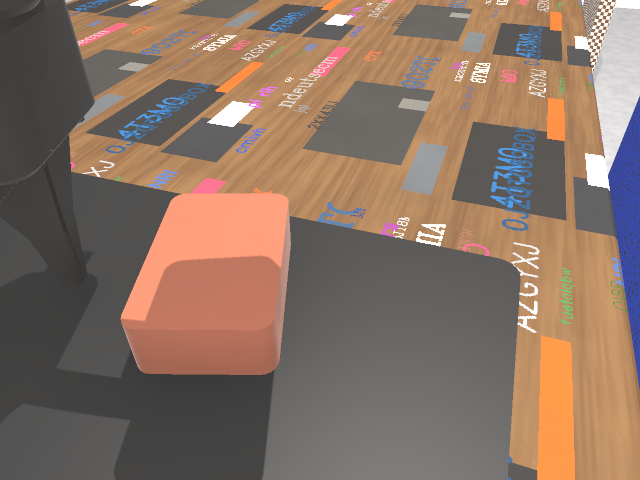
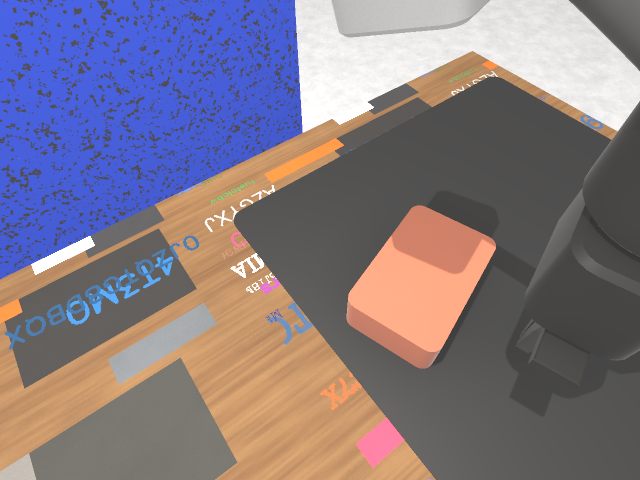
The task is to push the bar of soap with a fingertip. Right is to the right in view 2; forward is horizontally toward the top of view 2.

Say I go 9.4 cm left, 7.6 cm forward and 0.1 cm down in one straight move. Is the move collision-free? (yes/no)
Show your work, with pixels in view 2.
Path of the gripper's tip: (523, 344) to (346, 235)
Height above the table: 0.7 cm to 0.6 cm
After 3.3 cm, a finger hits the bar of soap at (466, 300).
Answer: no
